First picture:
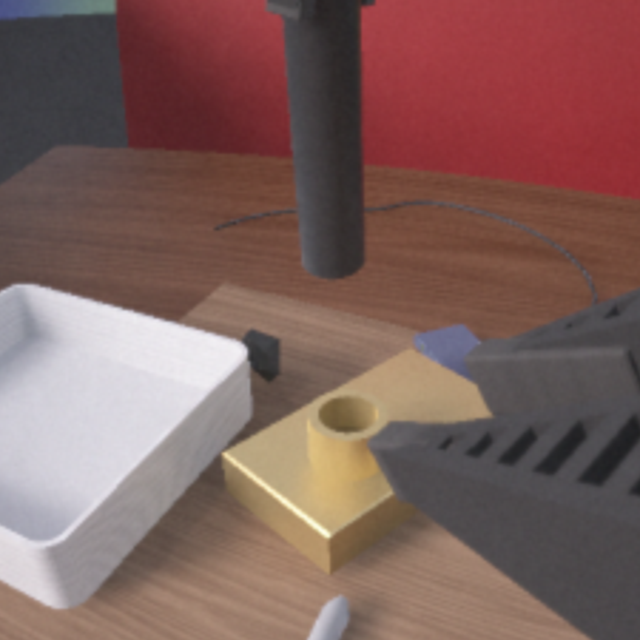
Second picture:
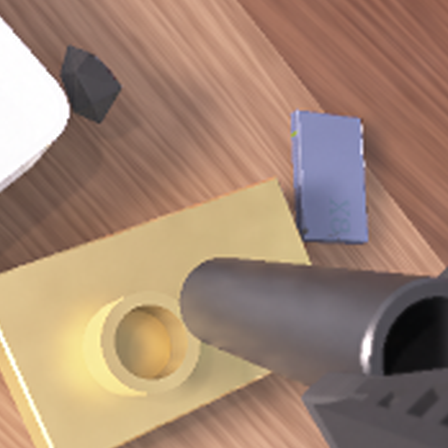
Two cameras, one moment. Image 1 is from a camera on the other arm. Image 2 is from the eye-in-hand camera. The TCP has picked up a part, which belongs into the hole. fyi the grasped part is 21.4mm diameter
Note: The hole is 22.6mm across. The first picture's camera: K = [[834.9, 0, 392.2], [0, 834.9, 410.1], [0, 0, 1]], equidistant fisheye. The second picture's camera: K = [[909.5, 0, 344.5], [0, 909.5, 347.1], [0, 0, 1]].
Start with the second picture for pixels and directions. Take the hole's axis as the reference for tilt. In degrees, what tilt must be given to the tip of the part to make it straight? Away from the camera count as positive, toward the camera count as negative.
-9°

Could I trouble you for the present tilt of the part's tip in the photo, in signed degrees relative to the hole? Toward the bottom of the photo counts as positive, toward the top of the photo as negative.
-9°

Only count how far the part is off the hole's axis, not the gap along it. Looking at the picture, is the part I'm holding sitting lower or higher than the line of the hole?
higher

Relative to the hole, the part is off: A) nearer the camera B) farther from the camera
A
